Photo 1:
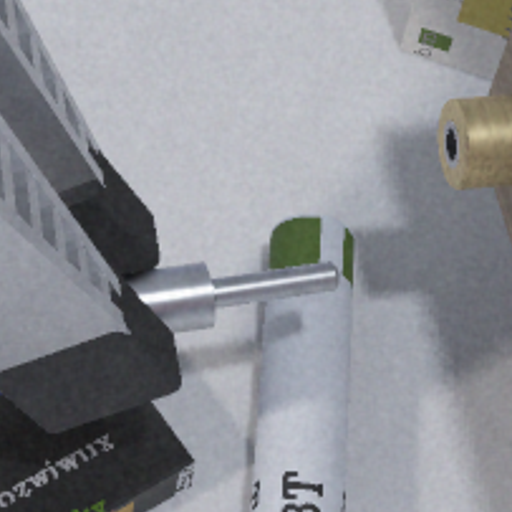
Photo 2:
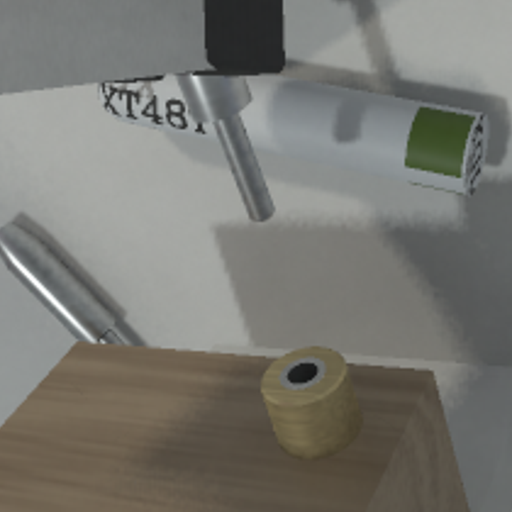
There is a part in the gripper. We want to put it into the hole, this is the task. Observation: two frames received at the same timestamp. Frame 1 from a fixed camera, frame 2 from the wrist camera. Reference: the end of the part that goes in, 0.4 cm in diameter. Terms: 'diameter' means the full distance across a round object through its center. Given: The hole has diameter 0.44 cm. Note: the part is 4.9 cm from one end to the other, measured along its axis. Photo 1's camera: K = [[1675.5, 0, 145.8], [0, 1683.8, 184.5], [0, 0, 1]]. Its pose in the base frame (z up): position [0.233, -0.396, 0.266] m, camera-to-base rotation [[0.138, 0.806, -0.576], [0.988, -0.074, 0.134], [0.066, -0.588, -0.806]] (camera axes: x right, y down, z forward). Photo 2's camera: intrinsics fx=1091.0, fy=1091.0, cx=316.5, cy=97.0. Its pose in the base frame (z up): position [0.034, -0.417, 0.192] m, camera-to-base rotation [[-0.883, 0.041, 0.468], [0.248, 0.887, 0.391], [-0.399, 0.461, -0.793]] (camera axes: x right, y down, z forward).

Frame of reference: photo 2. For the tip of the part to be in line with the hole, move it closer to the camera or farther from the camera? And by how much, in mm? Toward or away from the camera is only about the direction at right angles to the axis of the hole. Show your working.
Photo 2: tip at [263, 217], hole at [302, 373]
Photo 1: tip at [336, 275], hole at [451, 144]
Let g be the gap along the axis, d the offset away from photo 2's camera, and s the offset to the right in photo 2
s ≈ 1.4 mm
In photo 2 it looks 22.7 mm out along the axis: 0.81 g + 0.59 d = 22.7
In photo 1 it looks 16.5 mm across the axis (down is positive): 0.95 d - 0.31 s = 16.5
Solving: g = 15.0 mm, d = 17.8 mm
Answer: closer, 17.8 mm
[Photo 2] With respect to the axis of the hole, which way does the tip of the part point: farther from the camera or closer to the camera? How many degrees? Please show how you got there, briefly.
Tip at [263, 217]
20 mm back along its center line: [217, 95]
If it were straight, that would be at [225, 94]
The difference has a component of 2.4 px farther from the camera
At about 2.64 px/mm, that's 2.4 / 2.64 = 0.9 mm
Its back end leans asin(0.9 / 20) = 3° that way, so its tip points closer to the camera
Answer: closer, 3°
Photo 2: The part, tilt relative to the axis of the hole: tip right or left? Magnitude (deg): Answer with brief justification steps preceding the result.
Tip at [263, 217]
20 mm back along its center line: [217, 95]
If it were straight, that would be at [225, 94]
The difference has a component of 7.5 px left
At about 7.24 px/mm, that's 7.5 / 7.24 = 1.0 mm
Its back end leans asin(1.0 / 20) = 3° that way, so its tip points right
Answer: right, 3°
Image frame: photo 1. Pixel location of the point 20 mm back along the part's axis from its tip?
[192, 296]
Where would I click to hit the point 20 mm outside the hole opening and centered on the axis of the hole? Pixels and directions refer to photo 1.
[304, 155]
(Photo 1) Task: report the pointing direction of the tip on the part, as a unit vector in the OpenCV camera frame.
[0.98, -0.13, 0.17]
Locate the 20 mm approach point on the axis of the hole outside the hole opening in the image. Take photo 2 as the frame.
[263, 250]
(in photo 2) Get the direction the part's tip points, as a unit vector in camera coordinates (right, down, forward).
[0.30, 0.89, 0.35]
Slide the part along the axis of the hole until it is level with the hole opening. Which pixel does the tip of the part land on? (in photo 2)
[290, 301]
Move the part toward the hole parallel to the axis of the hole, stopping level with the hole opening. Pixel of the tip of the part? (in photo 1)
[444, 266]
